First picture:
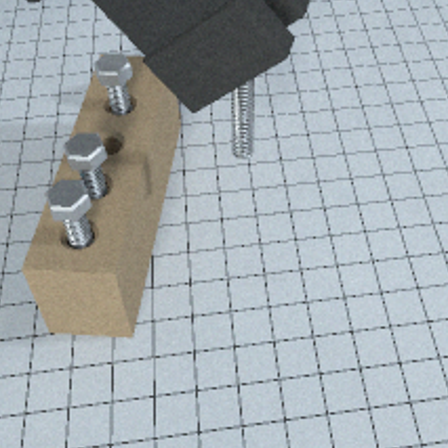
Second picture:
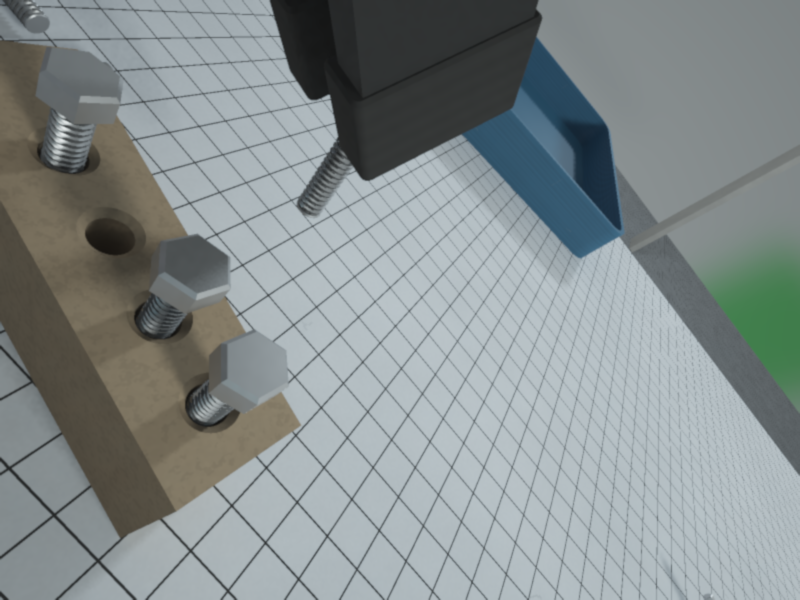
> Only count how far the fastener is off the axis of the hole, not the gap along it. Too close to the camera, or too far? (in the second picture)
Too far.

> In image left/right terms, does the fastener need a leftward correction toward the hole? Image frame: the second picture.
Yes

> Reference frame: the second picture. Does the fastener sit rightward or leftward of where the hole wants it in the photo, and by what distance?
Rightward, 21.2 mm

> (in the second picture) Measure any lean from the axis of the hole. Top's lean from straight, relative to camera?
6° away from the camera.

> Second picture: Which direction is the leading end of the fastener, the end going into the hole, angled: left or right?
right

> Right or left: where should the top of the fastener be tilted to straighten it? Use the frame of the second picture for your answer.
right

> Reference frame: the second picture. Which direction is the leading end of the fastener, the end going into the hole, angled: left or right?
right
